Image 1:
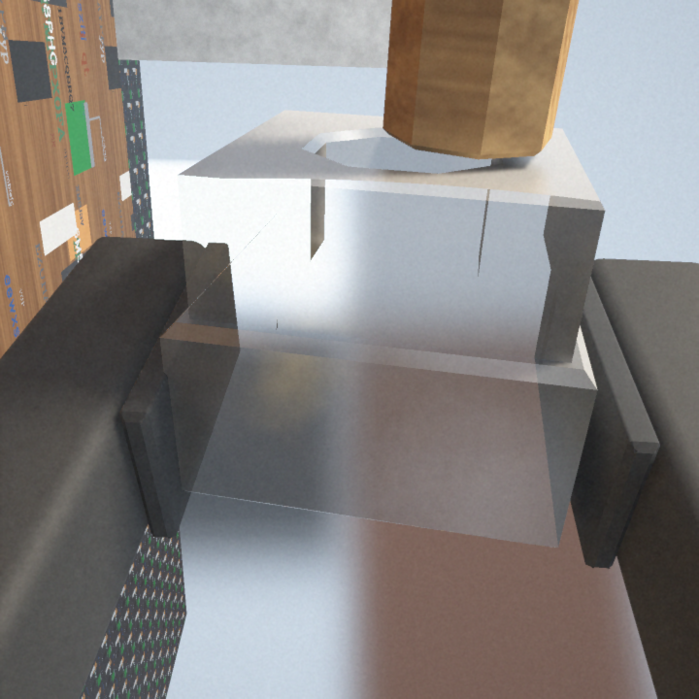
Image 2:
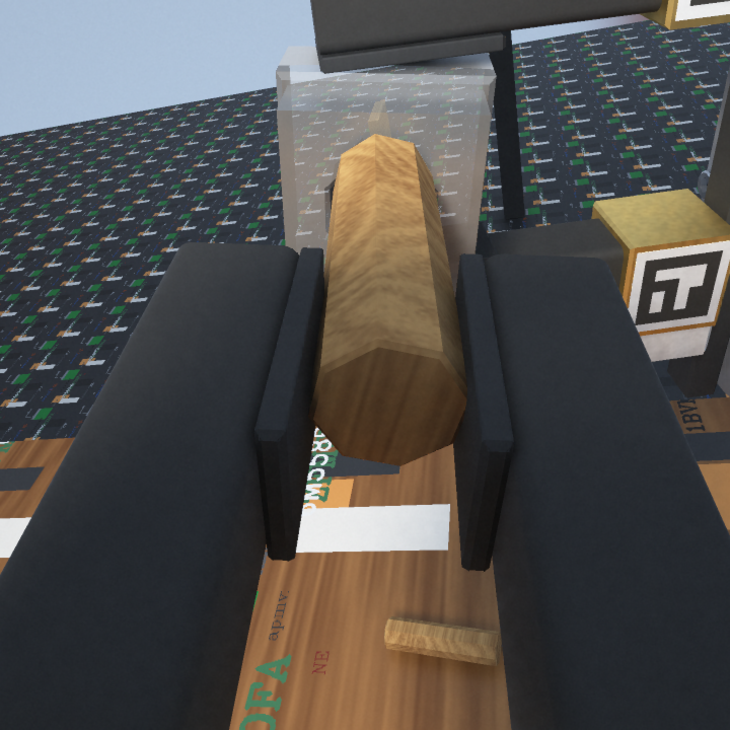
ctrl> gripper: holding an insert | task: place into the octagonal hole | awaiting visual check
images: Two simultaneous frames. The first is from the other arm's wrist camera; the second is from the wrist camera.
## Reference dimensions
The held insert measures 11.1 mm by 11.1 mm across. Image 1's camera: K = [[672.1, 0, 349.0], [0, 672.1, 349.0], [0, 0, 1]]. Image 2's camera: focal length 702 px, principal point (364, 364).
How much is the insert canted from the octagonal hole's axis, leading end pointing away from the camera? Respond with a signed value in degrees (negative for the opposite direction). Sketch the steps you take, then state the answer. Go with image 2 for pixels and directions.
Leading end at (382, 182)
30 mm back along its center line: (386, 315)
If it were straight, that would be at (374, 321)
The difference has a component of 6.6 px towards the camera
At about 9.63 px/mm, that's 6.6 / 9.63 = 0.7 mm
Its tail end leans asin(0.7 / 30) = 1° that way, so its leading end points away from the camera
=> 1
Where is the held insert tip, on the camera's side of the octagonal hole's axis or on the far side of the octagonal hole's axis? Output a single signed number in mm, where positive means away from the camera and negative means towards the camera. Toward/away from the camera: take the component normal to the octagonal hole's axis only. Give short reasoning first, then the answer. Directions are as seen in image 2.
Image 2: leading end at (382, 182), octagonal hole at (380, 212)
Image 1: leading end at (466, 138), octagonal hole at (404, 147)
Let g be the gap along the axis, d the offset away from image 2's camera, and s the offset to the right in image 2
s ≈ 0.0 mm
In image 2 it looks -3.5 mm out along the axis: 0.43 g + 0.9 d = -3.5
In image 1 it looks 0.8 mm out along the axis: 0.98 g + 0.02 d - 0.2 s = 0.8
Solving: g = 0.9 mm, d = -4.3 mm
=> -4.3
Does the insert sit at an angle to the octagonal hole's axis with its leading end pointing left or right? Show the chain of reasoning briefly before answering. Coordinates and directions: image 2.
Leading end at (382, 182)
30 mm back along its center line: (386, 315)
If it were straight, that would be at (374, 321)
The difference has a component of 11.6 px right
At about 11.56 px/mm, that's 11.6 / 11.56 = 1.0 mm
Its tail end leans asin(1.0 / 30) = 2° that way, so its leading end points left
=> left
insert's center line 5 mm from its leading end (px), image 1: (476, 62)
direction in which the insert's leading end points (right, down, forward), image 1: [-0.05, 0.86, 0.51]
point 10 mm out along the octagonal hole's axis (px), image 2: (378, 250)
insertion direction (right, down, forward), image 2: [0.04, -0.61, 0.79]
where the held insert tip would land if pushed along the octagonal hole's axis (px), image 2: (382, 178)
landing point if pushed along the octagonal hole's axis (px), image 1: (464, 152)
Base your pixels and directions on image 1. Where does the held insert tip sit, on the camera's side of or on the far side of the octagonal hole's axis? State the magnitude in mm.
camera's side, 0.3 mm
